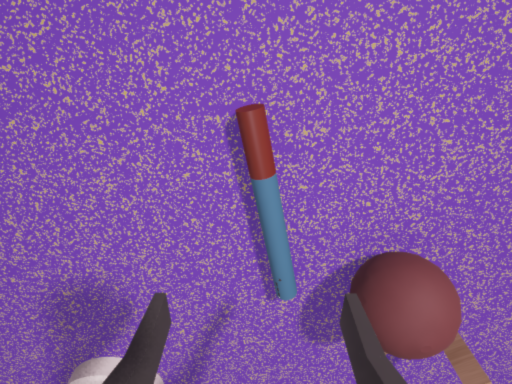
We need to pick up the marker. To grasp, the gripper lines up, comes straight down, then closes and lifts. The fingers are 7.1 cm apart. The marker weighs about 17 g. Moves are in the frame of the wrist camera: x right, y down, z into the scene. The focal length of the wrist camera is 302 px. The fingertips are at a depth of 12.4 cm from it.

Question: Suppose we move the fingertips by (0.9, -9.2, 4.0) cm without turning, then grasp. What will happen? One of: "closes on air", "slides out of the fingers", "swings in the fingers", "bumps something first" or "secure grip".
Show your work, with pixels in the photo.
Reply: Open fingertips: (206, 111) and (336, 111)
Their height above the table: 0.8 cm
Way in: clear.
The fingers overlap it by 0.8 cm from their tips.
Width at the pads: 1.6 cm
Once gripped, the pads press on it head-on.
Weight: about 17 g
Center of mass: (271, 214), 6.6 cm horizontally from the middle of where it's gripped
The pads can hold that.
Answer: secure grip

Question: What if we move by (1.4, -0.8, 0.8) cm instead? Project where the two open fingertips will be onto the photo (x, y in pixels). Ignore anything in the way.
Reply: (207, 283) and (369, 284)

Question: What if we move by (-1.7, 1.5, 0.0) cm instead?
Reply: (127, 346) and (300, 346)

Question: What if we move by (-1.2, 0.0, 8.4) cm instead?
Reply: (186, 261) and (290, 261)

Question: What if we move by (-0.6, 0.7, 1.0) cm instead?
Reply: (161, 316) and (321, 316)

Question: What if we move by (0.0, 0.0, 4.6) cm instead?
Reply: (192, 276) and (318, 277)

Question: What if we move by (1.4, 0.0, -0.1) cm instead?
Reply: (202, 309) and (378, 310)

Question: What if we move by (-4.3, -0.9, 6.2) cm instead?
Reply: (127, 254) and (242, 254)
